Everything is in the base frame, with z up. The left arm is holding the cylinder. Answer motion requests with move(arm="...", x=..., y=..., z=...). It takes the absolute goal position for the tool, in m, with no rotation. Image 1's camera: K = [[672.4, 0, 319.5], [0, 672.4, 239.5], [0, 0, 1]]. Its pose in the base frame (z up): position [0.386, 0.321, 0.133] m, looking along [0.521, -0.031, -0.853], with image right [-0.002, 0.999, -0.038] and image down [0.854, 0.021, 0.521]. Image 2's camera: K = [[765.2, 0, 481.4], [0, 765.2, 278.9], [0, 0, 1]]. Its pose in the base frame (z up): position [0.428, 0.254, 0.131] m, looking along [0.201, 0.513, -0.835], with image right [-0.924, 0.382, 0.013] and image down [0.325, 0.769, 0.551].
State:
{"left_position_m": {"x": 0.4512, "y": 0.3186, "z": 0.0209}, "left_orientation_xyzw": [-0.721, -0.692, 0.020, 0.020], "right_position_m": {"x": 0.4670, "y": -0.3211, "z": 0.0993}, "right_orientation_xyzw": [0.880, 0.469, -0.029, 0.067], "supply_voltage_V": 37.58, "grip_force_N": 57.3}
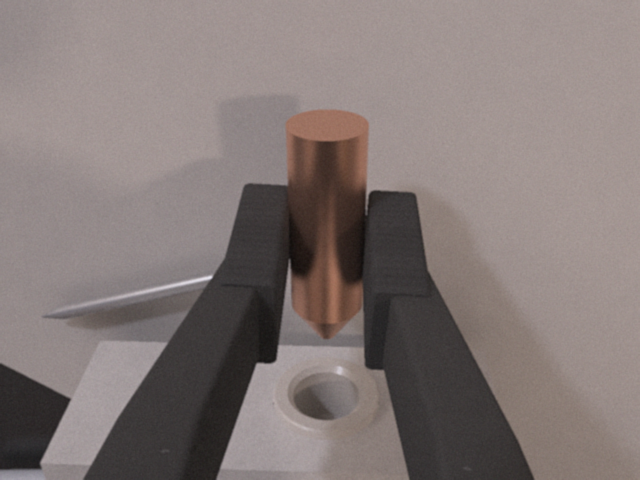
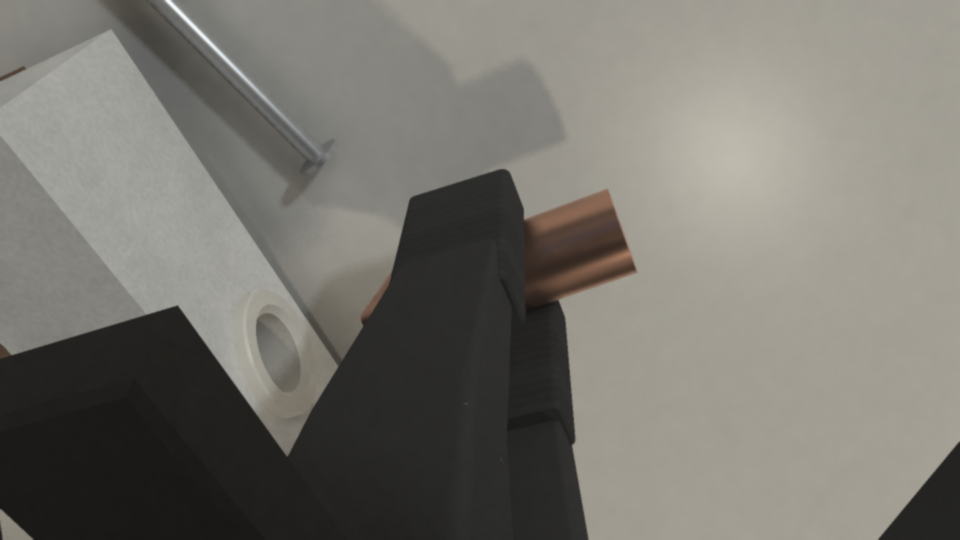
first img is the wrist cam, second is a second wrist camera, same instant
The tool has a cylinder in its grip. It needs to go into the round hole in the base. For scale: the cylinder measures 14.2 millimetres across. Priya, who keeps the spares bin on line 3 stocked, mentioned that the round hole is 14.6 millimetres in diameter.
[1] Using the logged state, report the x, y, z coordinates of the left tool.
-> {"x": 0.4512, "y": 0.3186, "z": 0.0209}

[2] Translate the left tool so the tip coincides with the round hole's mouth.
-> move(arm="left", x=0.4670, y=0.3186, z=0.0209)

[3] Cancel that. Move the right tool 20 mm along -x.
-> move(arm="right", x=0.4470, y=-0.3211, z=0.0993)
